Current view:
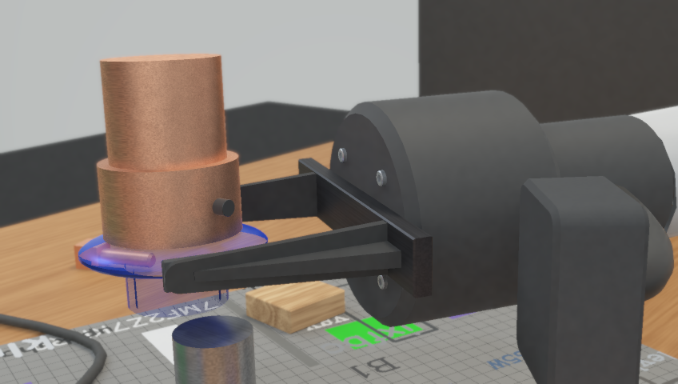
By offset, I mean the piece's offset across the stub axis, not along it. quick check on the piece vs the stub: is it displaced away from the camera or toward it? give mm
away from the camera, 13.9 mm
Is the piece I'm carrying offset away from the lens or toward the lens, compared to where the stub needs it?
It's offset away from the lens.
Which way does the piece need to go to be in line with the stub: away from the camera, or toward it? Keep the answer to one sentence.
It needs to go toward the camera.
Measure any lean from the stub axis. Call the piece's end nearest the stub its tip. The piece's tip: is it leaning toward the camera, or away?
toward
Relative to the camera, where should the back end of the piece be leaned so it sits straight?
Toward the camera
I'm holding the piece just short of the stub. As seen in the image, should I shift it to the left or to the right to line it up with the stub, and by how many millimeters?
To the right, 9.6 mm
